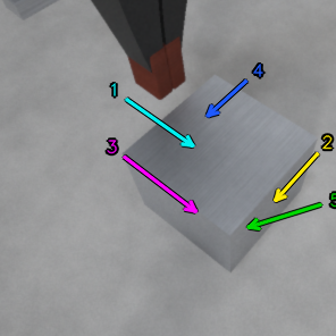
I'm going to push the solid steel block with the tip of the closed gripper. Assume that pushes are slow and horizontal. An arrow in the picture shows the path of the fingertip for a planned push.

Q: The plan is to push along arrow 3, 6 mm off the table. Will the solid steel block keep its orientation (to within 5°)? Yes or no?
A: No
